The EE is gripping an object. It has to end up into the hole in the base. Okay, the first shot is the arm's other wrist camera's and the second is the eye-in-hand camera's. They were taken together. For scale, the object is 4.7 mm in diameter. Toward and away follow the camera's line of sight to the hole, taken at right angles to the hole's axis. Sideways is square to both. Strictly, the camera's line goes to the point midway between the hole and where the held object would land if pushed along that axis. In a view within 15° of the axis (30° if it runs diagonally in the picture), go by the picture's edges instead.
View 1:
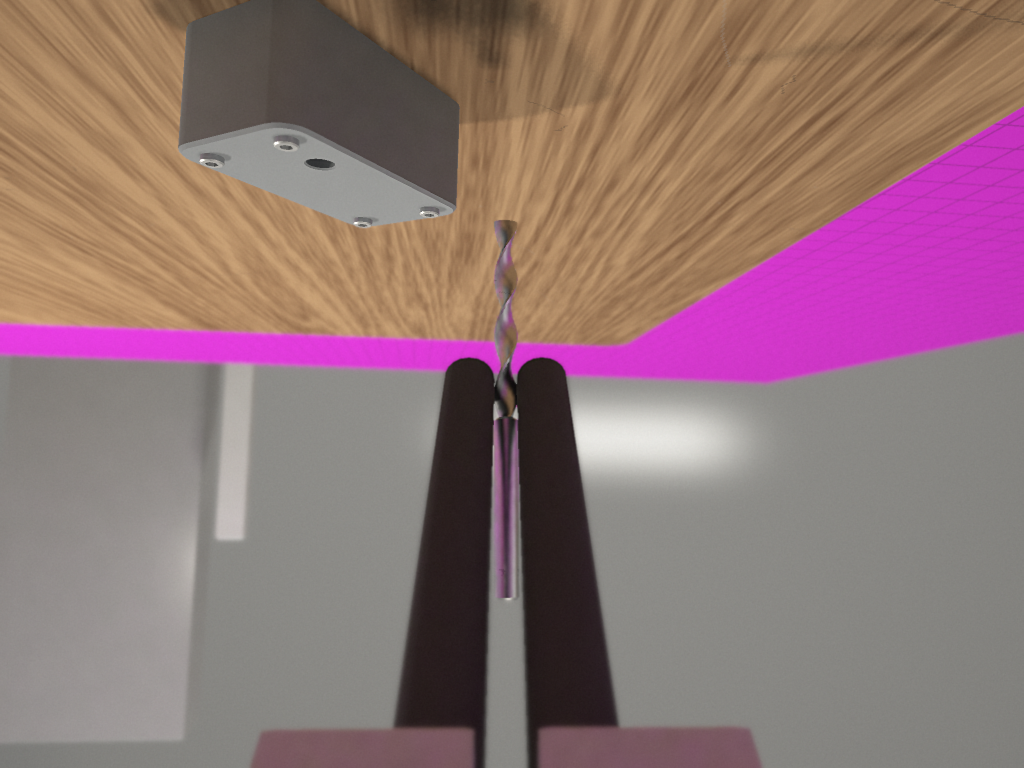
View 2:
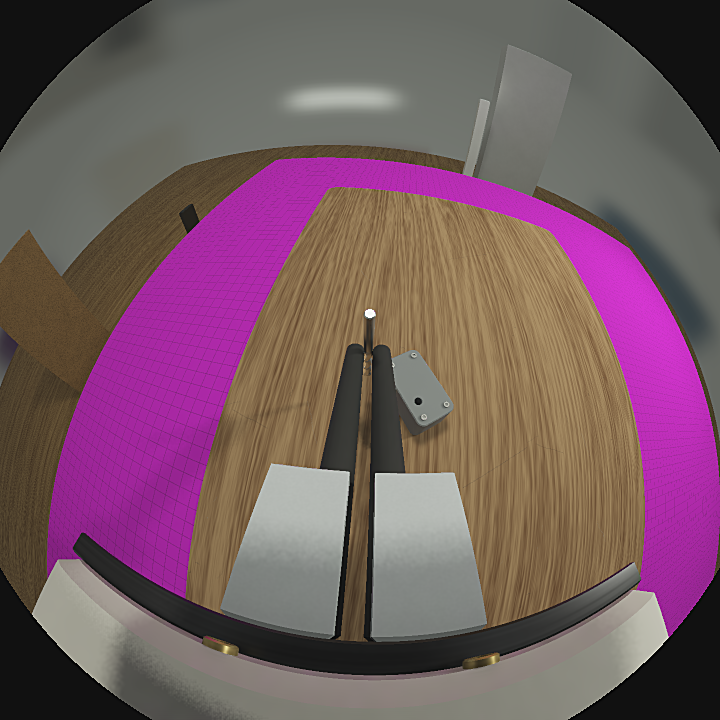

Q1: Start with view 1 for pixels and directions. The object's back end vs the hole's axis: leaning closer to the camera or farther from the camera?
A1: Closer
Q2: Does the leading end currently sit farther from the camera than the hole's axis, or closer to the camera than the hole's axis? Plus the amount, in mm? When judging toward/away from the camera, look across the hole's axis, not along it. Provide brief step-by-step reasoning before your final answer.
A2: View 1: leading end at (505, 222), hole at (320, 164)
View 2: leading end at (367, 374), hole at (418, 401)
Let g be the gap along the axis, d the offset away from view 1's camera, and s the offset to the right in view 1
s ≈ 35.1 mm
In view 1 it looks 7.1 mm out along the axis: 0.94 g + 0.33 d - 0.04 s = 7.1
In view 2 it looks -2.4 mm out along the axis: 0.43 g + 0.82 d - 0.37 s = -2.4
Solving: g = 5.5 mm, d = 10.0 mm
So: 10.0 mm farther
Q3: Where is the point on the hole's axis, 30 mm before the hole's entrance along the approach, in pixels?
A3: (311, 328)
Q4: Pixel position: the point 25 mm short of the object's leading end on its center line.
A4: (506, 343)
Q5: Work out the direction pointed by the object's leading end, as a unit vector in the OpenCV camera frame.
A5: [0.00, -0.97, 0.25]
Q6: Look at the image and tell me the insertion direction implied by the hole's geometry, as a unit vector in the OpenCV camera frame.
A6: [0.03, -0.99, 0.10]
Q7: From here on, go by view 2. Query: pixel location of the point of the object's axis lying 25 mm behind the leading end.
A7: (367, 359)
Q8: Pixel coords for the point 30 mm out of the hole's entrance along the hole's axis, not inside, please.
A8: (430, 380)
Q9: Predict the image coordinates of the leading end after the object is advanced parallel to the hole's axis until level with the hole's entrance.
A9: (366, 378)
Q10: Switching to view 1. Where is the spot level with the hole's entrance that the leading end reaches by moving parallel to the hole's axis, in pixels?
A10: (506, 195)
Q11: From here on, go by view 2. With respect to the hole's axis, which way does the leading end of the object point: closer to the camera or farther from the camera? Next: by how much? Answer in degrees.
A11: 9° farther
